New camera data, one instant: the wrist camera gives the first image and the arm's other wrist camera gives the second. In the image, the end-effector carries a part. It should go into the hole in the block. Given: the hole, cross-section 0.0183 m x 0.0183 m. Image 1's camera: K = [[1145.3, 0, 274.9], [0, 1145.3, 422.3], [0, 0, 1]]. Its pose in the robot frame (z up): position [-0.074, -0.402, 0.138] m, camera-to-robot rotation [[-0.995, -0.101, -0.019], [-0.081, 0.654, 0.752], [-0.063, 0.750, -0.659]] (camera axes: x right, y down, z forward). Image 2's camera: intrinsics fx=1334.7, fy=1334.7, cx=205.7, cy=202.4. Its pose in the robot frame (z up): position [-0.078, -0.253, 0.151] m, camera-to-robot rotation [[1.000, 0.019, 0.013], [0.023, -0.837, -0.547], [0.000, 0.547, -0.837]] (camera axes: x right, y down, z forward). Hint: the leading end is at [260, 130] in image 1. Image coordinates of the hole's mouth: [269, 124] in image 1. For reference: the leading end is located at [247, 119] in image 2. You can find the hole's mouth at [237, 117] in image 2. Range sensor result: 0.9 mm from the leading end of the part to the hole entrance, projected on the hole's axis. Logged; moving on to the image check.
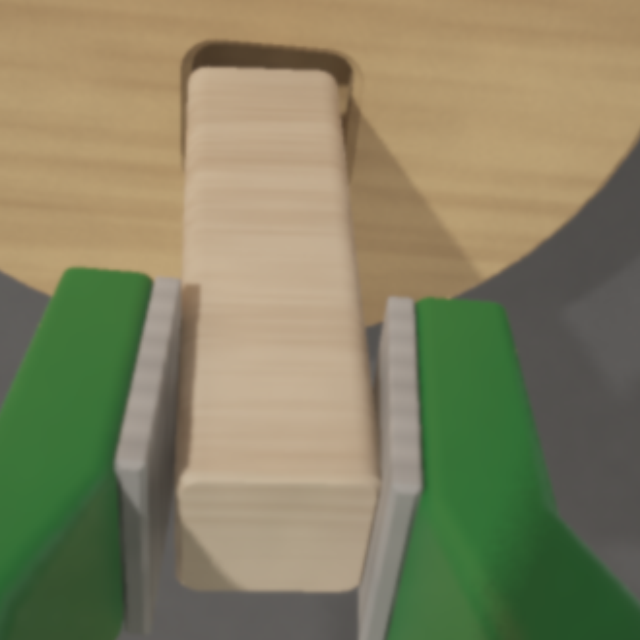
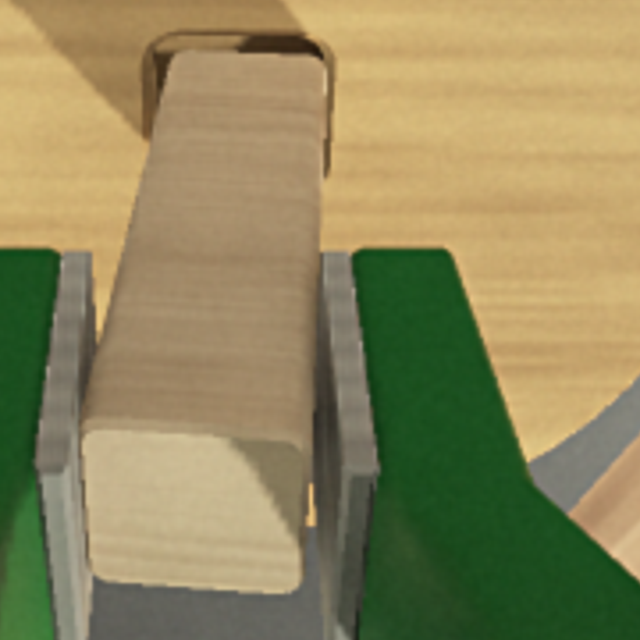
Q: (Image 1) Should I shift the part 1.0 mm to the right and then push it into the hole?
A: No. Tilt the part's rear end 5° to the left, pivoting on its leading end. Then make that move, and guide it straight in.
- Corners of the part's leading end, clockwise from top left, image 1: [193, 68], [332, 73], [320, 185], [193, 182]
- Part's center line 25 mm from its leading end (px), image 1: [265, 274]
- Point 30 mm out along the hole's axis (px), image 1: [249, 300]
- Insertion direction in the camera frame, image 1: [0.06, -0.75, 0.66]
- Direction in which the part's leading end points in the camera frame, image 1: [-0.03, -0.76, 0.65]
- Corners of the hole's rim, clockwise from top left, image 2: [151, 41], [326, 41], [318, 188], [155, 188]
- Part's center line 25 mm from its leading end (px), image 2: [228, 252]
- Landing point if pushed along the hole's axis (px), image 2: [246, 115]
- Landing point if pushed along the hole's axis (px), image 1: [260, 125]
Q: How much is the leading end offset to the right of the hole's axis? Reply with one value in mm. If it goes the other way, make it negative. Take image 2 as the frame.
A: 1.0
